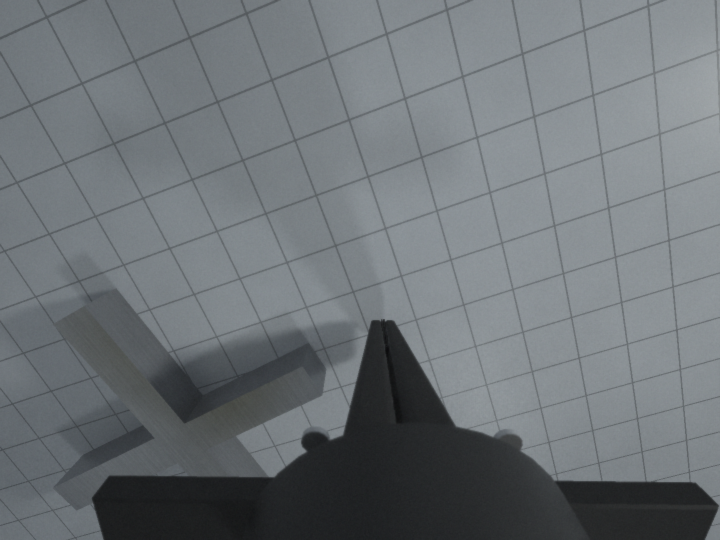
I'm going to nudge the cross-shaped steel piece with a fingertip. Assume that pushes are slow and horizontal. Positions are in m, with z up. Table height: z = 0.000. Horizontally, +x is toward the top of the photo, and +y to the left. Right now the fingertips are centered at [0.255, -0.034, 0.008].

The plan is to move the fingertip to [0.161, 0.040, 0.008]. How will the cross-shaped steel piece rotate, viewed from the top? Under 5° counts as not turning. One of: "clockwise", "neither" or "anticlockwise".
clockwise
